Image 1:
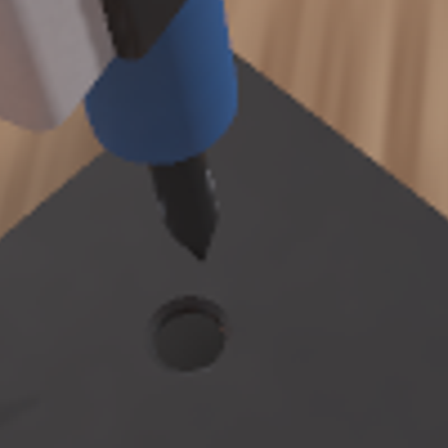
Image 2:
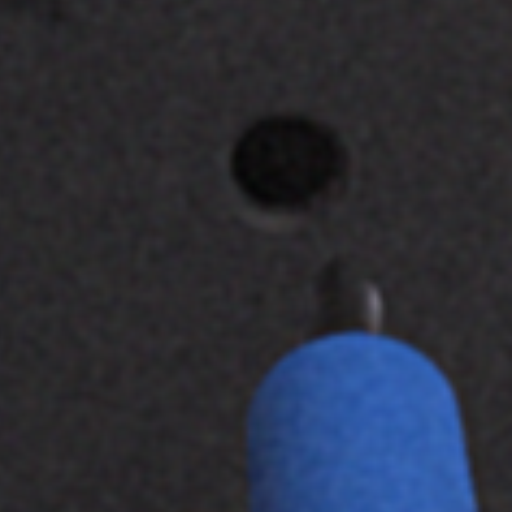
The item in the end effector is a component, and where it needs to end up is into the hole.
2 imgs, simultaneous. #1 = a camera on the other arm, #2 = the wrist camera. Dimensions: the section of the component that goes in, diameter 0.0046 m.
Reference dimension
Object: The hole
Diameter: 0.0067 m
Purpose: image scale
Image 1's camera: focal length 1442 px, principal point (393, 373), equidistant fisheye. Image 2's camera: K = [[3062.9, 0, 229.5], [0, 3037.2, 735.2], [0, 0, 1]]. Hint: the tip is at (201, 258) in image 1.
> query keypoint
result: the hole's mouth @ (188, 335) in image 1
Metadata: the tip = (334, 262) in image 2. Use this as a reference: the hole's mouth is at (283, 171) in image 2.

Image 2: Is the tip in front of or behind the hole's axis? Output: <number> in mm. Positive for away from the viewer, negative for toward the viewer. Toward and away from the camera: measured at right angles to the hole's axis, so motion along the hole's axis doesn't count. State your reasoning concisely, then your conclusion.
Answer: Image 2: tip at (334, 262), hole at (283, 171)
Image 1: tip at (201, 258), hole at (188, 335)
Let g be the gap along the axis, d the offset away from image 2's camera, and s the offset to the right in image 2
s ≈ 2.4 mm
In image 2 it looks 5.6 mm out along the axis: 0.41 g + 0.91 d - 0.01 s = 5.6
In image 1 it looks 6.3 mm out along the axis: 0.45 g - 0.49 d + 0.75 s = 6.3
Solving: g = 11.2 mm, d = 1.1 mm
=> 1.1
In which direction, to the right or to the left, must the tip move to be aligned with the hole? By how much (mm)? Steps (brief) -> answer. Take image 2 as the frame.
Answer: Tip at (334, 262), hole at (283, 171)
Gap along the axis ≈ 11.2 mm
Pushed straight in, it lands at (324, 184)
Its miss has a component of 39.5 px to the right
Scale that way ≈ 16.2 px/mm
Offset = 39.5 / 16.2 = 2.4 mm
=> Left, 2.4 mm
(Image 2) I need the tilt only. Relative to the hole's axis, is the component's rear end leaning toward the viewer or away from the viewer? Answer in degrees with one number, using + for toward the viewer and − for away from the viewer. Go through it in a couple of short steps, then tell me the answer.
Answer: If it were straight, the component would be seen about 26° from end-on
It's seen about 23° from end-on
Its rear end leans 26 - 23 = 3° toward the viewer, so its tip points away from the viewer
=> 3
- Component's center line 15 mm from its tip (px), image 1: (177, 161)
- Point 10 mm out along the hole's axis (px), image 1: (179, 284)
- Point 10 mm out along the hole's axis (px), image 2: (290, 240)
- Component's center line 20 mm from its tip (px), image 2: (350, 407)
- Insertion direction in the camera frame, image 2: [-0.03, -0.57, 0.82]
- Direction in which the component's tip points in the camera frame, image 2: [-0.01, -0.52, 0.85]
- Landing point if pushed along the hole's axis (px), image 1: (210, 317)
